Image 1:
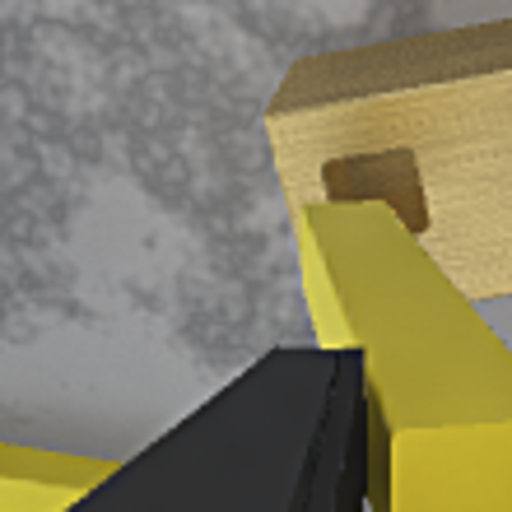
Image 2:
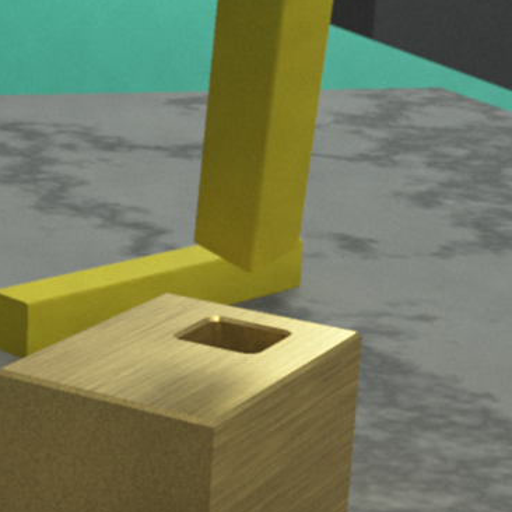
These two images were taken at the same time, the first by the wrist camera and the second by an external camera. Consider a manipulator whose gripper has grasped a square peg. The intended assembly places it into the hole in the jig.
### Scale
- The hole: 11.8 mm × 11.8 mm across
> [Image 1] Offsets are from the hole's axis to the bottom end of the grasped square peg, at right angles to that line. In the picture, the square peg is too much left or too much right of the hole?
Too much left
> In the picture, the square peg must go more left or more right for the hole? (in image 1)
More right
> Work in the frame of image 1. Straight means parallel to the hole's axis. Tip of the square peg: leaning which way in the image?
Left
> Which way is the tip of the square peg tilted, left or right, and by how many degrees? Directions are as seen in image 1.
Left, 9.0 degrees
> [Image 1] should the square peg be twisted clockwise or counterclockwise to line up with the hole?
counterclockwise
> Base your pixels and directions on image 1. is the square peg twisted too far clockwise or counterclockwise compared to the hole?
clockwise
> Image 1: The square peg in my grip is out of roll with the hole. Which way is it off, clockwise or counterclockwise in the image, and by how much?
Clockwise, by 12.7°.
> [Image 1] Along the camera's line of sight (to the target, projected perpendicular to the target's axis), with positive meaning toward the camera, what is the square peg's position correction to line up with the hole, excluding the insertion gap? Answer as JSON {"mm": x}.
{"mm": 1.6}
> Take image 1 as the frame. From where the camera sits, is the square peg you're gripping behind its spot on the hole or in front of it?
Behind
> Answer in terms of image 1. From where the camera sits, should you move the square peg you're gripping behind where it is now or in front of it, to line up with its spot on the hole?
In front
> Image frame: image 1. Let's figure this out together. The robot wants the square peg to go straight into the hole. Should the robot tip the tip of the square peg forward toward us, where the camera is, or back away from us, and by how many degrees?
Forward toward us, 15.9 degrees.
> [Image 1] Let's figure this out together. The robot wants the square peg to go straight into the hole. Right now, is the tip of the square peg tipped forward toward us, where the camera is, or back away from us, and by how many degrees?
Back away from us, 15.9 degrees.
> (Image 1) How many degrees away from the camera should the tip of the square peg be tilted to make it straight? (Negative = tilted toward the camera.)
-15.9°
